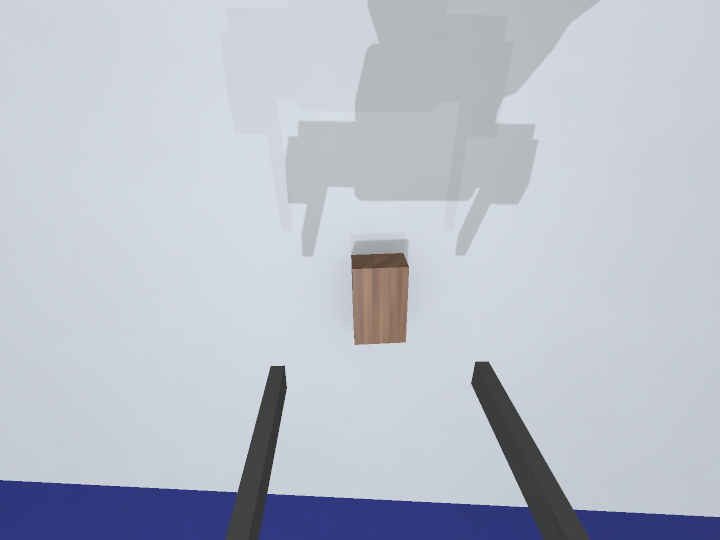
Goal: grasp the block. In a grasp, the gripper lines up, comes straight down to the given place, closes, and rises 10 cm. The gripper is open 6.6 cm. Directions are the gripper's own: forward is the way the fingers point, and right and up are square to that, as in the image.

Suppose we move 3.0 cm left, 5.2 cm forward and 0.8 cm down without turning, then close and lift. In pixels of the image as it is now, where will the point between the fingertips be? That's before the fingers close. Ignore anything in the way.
[308, 313]

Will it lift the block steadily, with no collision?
No

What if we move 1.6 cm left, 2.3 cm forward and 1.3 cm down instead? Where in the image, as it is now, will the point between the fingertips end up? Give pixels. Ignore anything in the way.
[335, 359]

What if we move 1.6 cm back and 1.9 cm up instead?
[388, 360]

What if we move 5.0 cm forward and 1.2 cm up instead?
[370, 278]
